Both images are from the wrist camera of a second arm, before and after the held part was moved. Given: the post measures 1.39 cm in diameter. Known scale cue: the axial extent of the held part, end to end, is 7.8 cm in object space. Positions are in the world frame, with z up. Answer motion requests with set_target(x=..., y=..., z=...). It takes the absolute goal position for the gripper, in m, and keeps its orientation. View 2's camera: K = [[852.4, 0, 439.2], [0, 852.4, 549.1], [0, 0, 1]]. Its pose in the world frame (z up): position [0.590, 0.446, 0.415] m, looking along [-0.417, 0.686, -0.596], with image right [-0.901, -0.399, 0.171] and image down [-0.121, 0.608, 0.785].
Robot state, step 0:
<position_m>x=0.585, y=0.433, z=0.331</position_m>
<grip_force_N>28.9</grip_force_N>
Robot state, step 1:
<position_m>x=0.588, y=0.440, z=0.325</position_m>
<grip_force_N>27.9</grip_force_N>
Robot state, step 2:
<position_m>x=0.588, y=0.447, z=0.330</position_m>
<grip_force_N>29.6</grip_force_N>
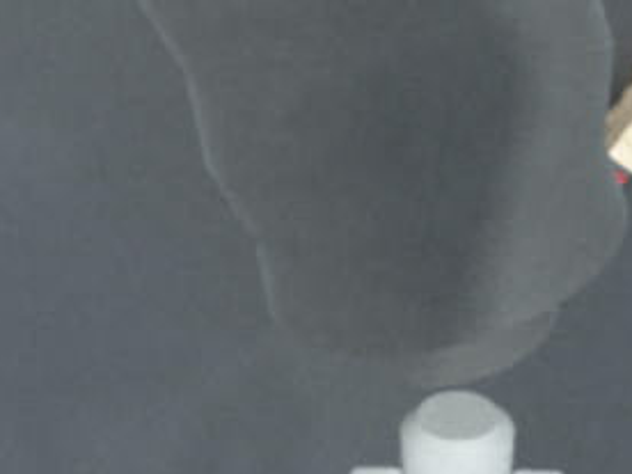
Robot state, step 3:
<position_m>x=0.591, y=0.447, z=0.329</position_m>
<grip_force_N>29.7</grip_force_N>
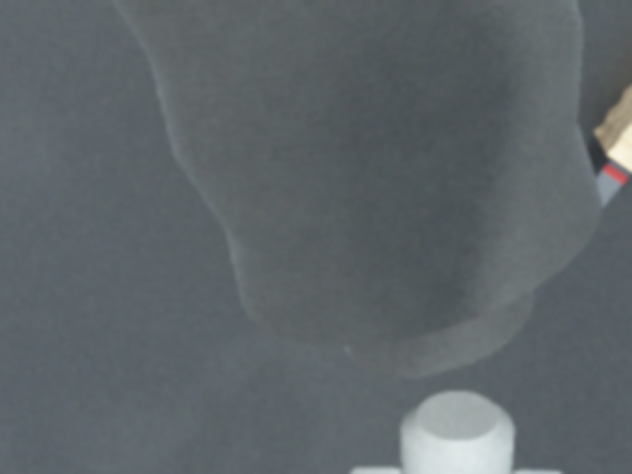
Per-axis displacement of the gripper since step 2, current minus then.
x=0.003, y=0.000, z=-0.001

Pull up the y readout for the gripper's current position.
0.447 m

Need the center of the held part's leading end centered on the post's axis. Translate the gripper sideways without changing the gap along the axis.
set_target(x=0.589, y=0.446, z=0.329)
